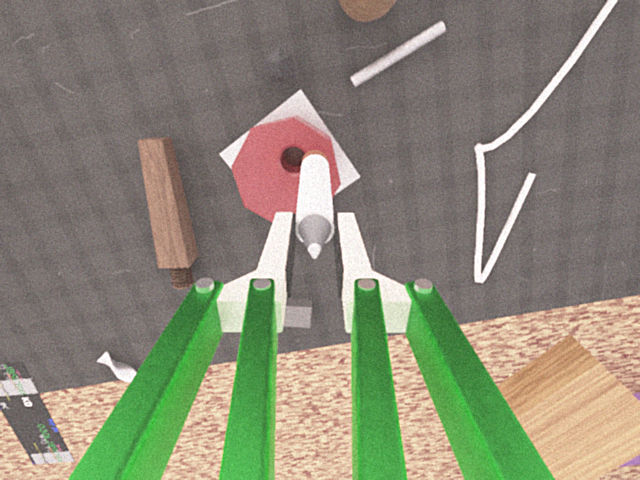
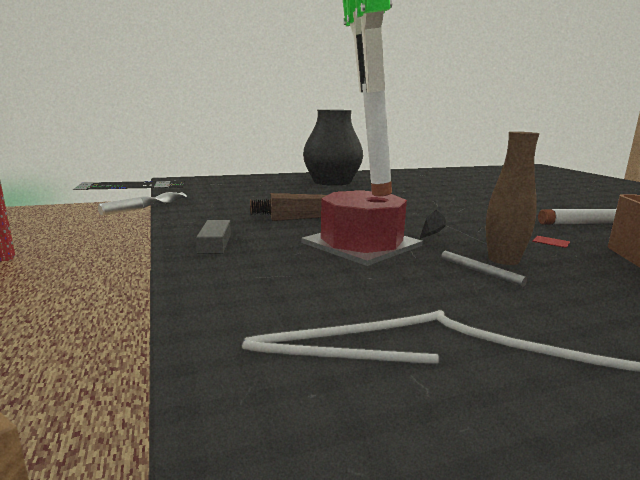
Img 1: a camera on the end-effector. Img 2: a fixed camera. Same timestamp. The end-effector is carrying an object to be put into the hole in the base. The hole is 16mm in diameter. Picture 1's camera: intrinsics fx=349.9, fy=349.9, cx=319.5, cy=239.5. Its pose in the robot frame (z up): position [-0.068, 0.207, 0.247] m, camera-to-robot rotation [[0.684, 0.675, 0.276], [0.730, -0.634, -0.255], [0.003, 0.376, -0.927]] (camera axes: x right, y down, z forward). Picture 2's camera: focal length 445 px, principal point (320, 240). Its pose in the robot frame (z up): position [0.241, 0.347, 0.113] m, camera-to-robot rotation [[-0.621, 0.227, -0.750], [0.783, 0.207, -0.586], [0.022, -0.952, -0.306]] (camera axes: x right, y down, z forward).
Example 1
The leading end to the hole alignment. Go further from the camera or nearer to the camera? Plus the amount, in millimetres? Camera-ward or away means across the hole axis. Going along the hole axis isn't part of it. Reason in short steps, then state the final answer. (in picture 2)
Leading end at (382, 194), hole at (376, 199)
Gap along the axis ≈ 7.1 mm
Pushed straight in, it lands at (381, 203)
Its miss has a component of 3.5 px nearer to the camera
Scale that way ≈ 0.29 px/mm
Offset = 3.5 / 0.29 = 12.1 mm
So: 12.1 mm further

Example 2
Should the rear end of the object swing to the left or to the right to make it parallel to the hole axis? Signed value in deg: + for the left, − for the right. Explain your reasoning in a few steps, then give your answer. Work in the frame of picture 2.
Leading end at (382, 194)
50 mm back along its center line: (376, 125)
If it were straight, that would be at (386, 125)
The difference has a component of 10.0 px to the left
At about 1.42 px/mm, that's 10.0 / 1.42 = 7.0 mm
Its rear end leans asin(7.0 / 50) = 8° that way, so its leading end points to the right
So: -8

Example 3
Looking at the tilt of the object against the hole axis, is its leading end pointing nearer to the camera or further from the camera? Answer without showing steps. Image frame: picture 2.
Further

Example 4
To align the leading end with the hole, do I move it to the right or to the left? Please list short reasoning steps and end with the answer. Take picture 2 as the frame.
Leading end at (382, 194), hole at (376, 199)
Gap along the axis ≈ 7.1 mm
Pushed straight in, it lands at (381, 203)
Its miss has a component of 5.1 px to the right
Scale that way ≈ 1.32 px/mm
Offset = 5.1 / 1.32 = 3.9 mm
So: Left
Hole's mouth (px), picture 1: (293, 160)
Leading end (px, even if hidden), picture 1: (315, 162)
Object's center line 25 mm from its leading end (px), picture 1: (315, 177)
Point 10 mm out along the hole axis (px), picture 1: (292, 163)
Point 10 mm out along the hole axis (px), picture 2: (377, 187)
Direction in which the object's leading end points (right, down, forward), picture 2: [0.13, 0.94, 0.33]
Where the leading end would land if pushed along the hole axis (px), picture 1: (315, 160)
